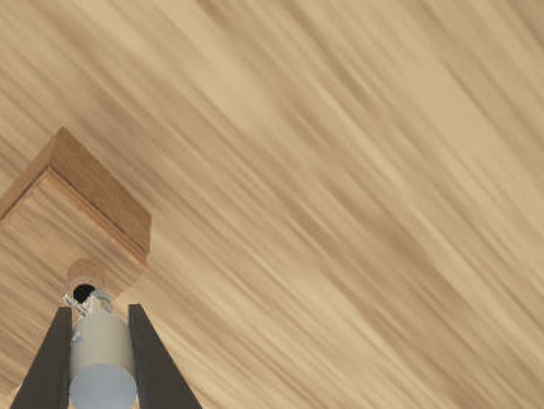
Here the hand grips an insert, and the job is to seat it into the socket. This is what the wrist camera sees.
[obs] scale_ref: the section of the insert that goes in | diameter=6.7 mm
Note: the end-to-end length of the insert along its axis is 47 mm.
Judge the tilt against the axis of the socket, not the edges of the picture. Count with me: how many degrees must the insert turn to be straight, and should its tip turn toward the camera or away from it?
8 degrees, toward the camera.
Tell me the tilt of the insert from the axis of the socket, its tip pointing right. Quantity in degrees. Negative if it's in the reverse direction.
-1
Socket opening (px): (85, 294)
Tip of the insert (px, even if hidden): (99, 298)
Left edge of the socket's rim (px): (73, 294)
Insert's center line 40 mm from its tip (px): (102, 374)
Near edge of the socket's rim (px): (85, 283)
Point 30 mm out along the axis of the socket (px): (81, 360)
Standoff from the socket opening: 2 mm
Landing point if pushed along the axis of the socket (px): (99, 294)
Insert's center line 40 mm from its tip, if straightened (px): (99, 397)
